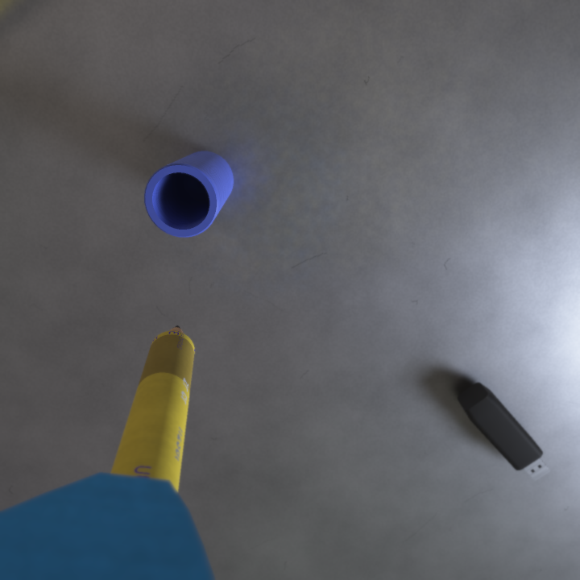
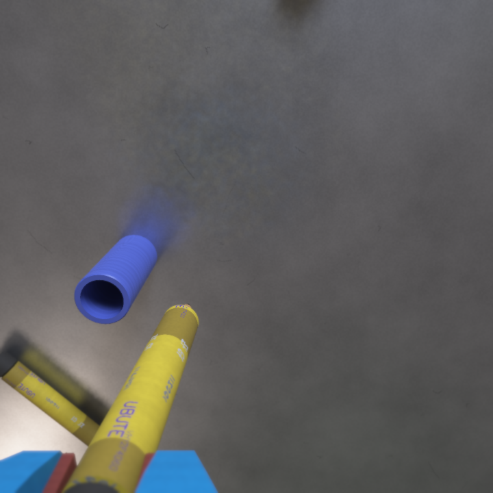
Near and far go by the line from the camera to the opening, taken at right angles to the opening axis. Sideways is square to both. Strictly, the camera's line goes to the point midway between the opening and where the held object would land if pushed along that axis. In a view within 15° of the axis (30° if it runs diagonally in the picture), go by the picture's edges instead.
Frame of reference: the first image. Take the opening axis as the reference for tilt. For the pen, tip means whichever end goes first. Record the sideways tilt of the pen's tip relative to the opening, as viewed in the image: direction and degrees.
Left, 6°
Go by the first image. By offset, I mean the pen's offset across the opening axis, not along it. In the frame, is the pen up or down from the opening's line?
It's down from the line in the frame.
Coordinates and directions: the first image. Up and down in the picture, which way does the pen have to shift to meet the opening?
Up
